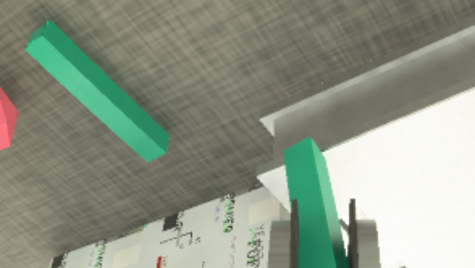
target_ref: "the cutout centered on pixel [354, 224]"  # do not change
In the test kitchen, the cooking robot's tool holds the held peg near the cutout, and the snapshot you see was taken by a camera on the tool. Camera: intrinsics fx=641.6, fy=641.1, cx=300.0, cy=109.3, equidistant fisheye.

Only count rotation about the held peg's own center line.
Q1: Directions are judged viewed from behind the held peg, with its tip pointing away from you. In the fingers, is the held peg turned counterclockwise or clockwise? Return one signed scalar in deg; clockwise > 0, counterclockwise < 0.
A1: -28

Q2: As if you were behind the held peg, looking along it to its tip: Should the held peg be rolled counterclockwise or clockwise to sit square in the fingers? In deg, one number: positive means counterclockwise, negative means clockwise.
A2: -28

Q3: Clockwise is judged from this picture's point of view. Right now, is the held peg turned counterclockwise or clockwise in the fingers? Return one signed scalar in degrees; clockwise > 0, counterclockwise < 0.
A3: -28
